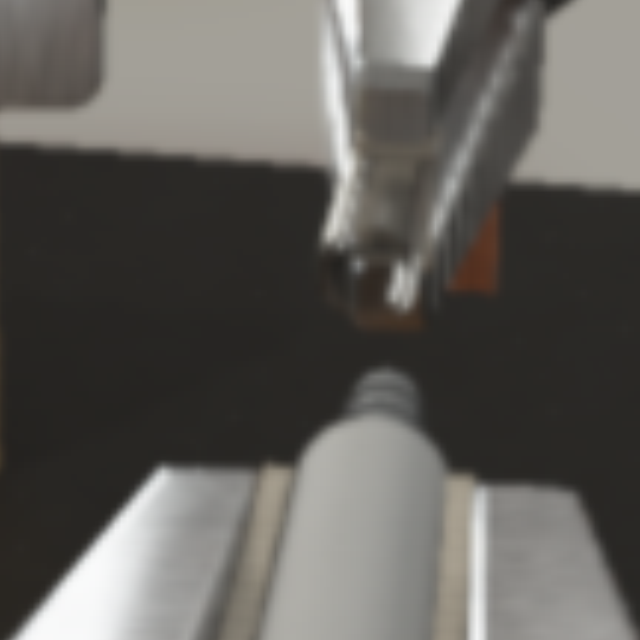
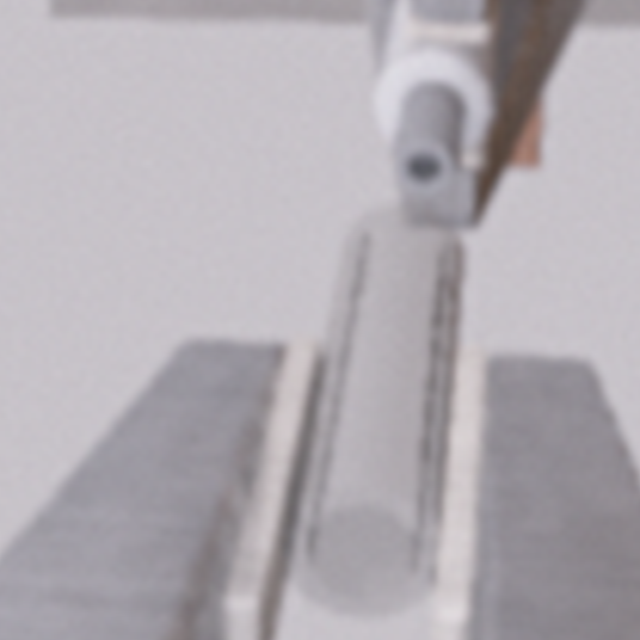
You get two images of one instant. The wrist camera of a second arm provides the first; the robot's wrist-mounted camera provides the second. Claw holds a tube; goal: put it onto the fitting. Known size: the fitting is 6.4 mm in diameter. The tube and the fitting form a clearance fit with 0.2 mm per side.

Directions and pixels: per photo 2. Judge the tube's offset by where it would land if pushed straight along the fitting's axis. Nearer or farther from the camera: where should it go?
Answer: farther

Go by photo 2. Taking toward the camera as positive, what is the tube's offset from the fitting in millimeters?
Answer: 3 mm
